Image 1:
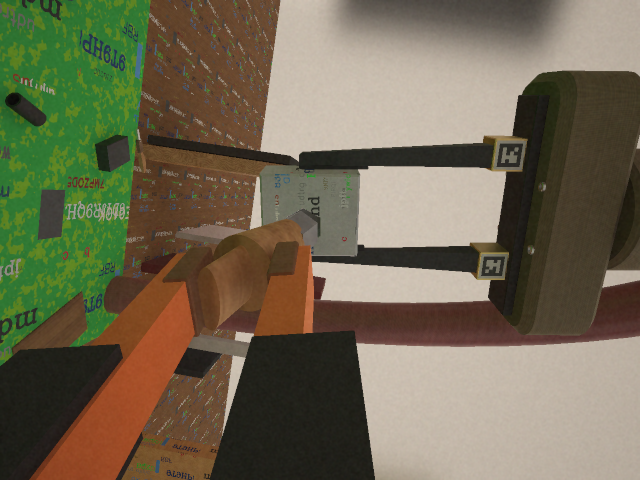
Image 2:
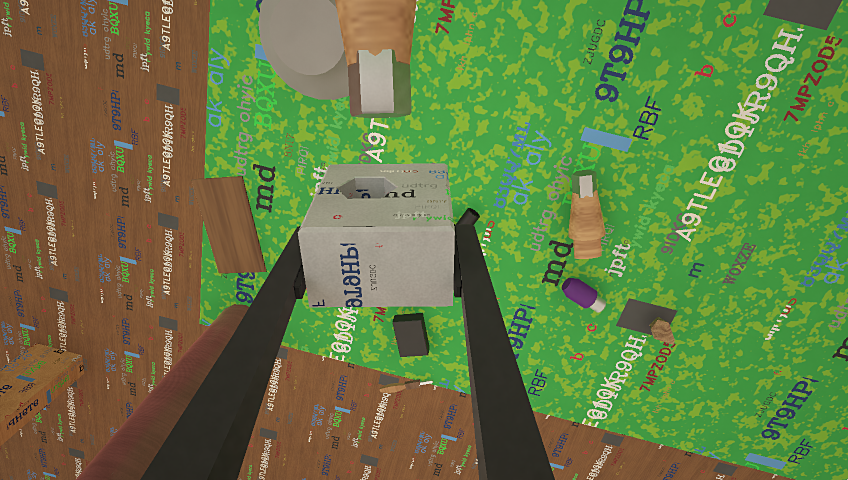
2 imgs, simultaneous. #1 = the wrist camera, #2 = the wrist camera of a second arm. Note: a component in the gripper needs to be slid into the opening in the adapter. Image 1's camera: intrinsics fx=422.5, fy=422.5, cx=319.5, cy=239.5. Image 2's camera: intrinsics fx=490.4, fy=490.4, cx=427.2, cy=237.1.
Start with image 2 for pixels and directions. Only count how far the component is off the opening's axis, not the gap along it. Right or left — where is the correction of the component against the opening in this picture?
Left
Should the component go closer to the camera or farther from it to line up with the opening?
Farther
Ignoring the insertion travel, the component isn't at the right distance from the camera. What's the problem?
It's too close to the camera.
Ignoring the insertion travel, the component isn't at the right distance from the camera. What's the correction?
Move it farther from the camera.
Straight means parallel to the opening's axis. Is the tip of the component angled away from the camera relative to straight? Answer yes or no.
no
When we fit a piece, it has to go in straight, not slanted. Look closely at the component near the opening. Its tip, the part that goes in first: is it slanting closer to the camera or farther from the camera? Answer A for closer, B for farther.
A
